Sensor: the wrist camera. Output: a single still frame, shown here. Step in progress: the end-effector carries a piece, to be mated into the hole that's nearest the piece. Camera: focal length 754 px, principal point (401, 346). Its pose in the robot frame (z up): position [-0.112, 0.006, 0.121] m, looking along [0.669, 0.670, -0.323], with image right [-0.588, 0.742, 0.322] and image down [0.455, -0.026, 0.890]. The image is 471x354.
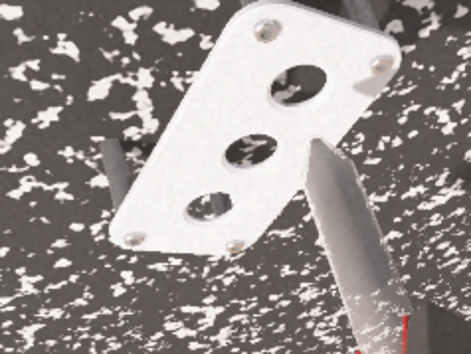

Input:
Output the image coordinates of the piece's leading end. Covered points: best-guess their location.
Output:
(315, 139)
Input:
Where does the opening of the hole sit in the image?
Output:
(300, 89)
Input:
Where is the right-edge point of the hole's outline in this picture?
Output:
(328, 79)
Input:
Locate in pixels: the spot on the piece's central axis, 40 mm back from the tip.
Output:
(382, 319)
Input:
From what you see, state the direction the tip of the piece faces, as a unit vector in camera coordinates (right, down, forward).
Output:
[-0.31, -0.82, 0.47]
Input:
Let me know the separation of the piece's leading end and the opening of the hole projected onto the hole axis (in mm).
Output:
14.0 mm
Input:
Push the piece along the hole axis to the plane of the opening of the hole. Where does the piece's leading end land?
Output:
(293, 78)
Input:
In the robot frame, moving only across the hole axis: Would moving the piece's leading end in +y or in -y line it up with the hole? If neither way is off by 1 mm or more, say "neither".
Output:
+y
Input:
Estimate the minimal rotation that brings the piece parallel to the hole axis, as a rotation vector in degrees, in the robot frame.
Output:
[-6, 7, 0]
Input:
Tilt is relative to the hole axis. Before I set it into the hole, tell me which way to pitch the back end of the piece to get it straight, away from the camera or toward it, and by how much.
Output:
Away from the camera by 9.3°
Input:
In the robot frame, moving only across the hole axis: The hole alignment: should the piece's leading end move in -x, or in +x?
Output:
+x
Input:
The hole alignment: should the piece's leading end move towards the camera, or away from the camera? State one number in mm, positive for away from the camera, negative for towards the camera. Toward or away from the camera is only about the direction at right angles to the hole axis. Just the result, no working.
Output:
3.4
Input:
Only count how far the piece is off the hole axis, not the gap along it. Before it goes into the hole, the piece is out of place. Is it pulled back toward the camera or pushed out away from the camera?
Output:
Pulled back
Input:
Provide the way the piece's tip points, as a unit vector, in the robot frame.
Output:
[0.12, 0.10, -0.99]
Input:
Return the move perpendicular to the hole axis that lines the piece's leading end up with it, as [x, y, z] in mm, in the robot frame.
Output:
[2.1, 2.8, 0.0]
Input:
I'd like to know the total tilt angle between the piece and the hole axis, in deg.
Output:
9.3 deg
